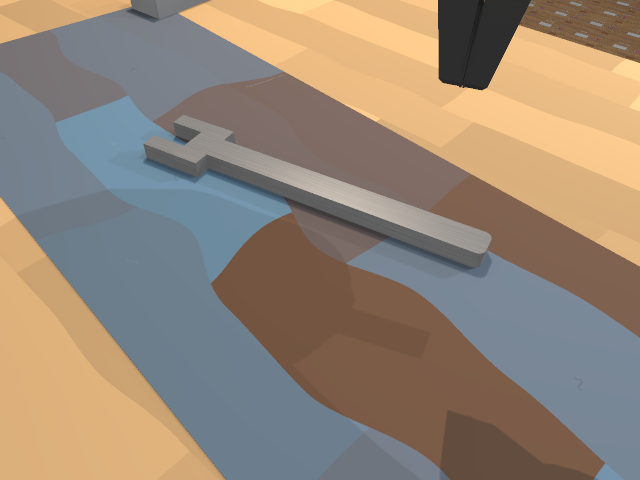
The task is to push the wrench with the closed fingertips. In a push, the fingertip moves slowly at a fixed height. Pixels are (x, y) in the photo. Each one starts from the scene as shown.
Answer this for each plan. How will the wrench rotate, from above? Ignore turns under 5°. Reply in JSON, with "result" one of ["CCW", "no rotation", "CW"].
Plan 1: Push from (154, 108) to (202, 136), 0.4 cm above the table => {"result": "no rotation"}
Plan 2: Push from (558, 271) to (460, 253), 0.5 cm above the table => {"result": "no rotation"}
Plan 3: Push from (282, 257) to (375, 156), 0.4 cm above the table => {"result": "CCW"}
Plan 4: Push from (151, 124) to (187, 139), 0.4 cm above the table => {"result": "no rotation"}
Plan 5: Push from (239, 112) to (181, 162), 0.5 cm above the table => {"result": "CCW"}
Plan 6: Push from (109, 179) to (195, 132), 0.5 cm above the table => {"result": "CW"}
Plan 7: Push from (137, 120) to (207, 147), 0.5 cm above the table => {"result": "no rotation"}
